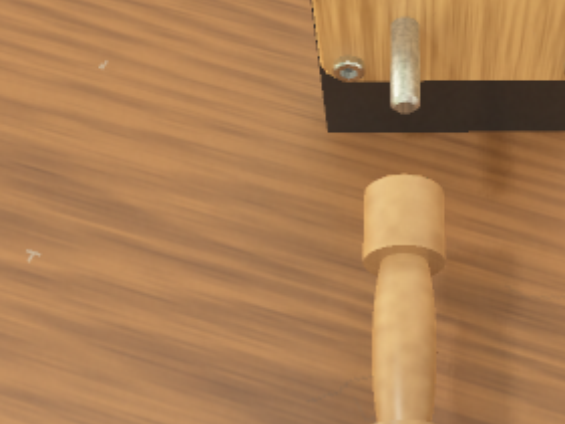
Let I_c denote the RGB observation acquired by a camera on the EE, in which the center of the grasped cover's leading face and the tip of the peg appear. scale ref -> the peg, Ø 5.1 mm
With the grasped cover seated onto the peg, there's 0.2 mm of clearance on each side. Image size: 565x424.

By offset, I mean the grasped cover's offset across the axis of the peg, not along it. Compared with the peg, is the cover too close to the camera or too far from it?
Too far
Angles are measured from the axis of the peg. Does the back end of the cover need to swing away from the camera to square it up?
No
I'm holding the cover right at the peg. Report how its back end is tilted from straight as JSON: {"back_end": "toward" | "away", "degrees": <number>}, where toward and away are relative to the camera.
{"back_end": "away", "degrees": 2}
